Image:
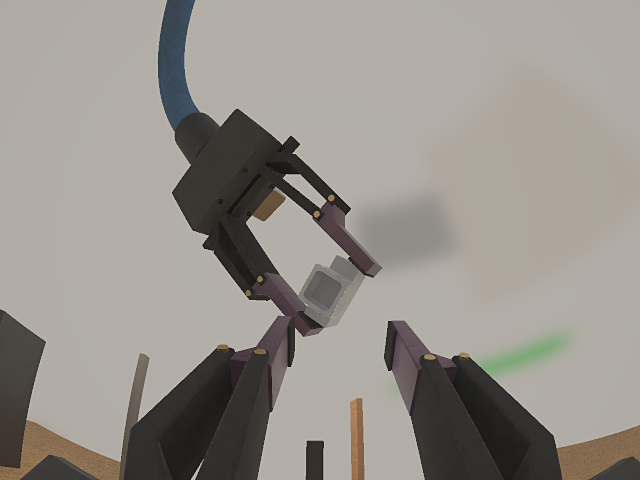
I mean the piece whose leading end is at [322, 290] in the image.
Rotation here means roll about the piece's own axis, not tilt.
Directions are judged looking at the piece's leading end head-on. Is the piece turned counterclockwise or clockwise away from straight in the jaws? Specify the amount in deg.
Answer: Counterclockwise, 14°
